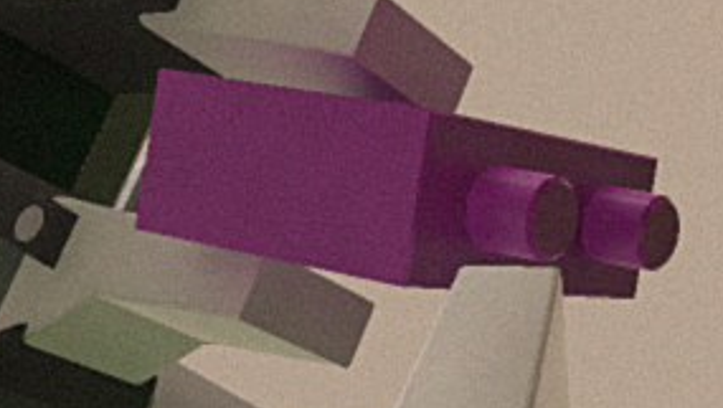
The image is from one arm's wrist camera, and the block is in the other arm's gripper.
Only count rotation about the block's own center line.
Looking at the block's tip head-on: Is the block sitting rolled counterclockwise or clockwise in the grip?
Counterclockwise
